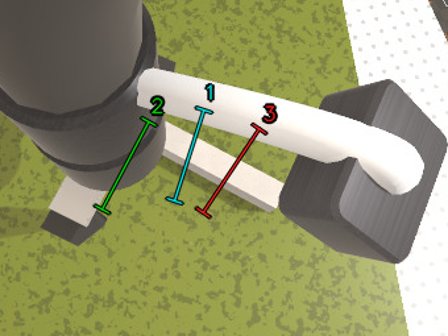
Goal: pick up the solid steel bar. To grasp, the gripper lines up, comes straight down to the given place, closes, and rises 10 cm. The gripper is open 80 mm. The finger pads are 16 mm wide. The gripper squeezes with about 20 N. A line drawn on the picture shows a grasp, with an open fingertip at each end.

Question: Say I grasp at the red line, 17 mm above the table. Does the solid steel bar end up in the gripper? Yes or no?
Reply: Yes
